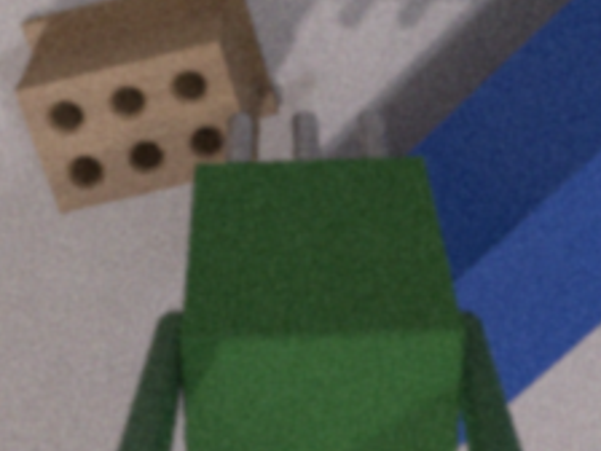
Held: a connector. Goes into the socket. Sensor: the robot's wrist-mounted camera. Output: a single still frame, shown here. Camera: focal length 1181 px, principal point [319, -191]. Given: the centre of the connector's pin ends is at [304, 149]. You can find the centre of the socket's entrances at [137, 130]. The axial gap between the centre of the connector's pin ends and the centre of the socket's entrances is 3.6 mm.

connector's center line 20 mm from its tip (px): [312, 258]
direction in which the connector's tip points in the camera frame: [-0.05, -0.31, 0.95]
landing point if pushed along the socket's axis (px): [304, 134]
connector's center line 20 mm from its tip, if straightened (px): [305, 254]
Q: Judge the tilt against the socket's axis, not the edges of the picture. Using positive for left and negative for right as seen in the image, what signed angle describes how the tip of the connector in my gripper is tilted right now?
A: 2°
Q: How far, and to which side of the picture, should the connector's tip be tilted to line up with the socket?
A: 2° to the right
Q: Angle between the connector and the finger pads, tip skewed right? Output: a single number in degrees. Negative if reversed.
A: -3
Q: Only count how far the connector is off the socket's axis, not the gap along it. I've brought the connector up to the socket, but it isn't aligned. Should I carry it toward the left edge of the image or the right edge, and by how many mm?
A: The left edge, 21 mm
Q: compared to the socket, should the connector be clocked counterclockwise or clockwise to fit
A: counterclockwise
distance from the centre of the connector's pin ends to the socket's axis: 21 mm
